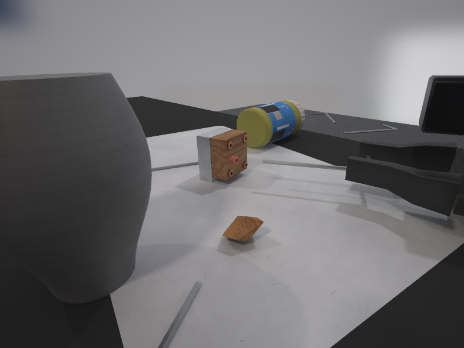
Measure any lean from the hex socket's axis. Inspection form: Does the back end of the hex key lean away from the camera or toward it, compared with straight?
The back end leans 15° away from the camera.
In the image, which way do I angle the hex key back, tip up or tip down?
Tip up
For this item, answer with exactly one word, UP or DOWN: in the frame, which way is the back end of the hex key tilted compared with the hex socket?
UP
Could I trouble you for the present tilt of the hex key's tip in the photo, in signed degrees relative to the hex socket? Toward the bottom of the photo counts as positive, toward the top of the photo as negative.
+6°
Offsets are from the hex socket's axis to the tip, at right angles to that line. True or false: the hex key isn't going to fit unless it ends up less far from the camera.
True
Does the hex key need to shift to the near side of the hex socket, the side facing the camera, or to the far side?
near
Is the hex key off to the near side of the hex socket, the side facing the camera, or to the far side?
far
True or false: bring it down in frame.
True
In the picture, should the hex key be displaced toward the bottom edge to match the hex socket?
Yes
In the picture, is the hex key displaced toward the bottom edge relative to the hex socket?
No
